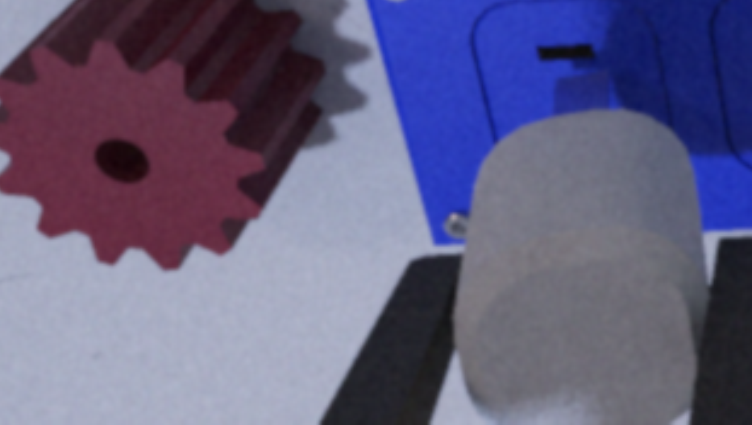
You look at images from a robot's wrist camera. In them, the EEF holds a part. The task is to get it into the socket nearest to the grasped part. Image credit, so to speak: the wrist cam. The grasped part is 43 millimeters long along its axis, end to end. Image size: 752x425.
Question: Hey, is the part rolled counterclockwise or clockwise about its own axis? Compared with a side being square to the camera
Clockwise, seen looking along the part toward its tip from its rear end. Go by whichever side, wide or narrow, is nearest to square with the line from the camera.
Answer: Counterclockwise

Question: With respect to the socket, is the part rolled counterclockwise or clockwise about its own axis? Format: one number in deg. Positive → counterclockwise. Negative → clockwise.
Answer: 0

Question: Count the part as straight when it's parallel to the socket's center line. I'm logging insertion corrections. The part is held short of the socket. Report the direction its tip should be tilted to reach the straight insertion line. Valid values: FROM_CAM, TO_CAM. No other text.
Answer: TO_CAM

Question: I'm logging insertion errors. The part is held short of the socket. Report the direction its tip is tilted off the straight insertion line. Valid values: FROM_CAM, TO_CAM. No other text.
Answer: FROM_CAM

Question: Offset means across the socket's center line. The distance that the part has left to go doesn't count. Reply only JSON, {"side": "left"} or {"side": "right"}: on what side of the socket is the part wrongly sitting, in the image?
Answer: {"side": "right"}

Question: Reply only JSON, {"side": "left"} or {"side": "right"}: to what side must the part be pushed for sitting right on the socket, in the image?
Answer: {"side": "left"}

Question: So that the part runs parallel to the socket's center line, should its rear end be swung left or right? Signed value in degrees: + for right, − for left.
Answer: -8

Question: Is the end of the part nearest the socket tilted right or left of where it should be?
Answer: left

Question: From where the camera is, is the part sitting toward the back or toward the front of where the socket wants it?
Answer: back

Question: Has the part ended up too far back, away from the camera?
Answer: Yes

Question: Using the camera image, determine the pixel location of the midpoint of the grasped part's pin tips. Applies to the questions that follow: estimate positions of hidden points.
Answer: (590, 124)

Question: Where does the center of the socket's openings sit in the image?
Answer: (574, 95)

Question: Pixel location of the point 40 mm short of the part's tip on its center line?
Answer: (587, 332)

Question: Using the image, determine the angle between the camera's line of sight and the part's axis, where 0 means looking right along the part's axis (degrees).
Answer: 29 deg

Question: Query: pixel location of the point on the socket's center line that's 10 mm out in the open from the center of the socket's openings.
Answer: (557, 146)

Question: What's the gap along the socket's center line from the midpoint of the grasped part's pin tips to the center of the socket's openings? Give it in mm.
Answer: 2.9 mm

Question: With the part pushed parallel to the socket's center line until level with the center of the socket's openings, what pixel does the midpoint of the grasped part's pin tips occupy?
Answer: (595, 110)

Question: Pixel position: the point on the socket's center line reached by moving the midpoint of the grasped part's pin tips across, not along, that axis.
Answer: (569, 109)

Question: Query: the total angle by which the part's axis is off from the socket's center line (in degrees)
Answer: 13 deg
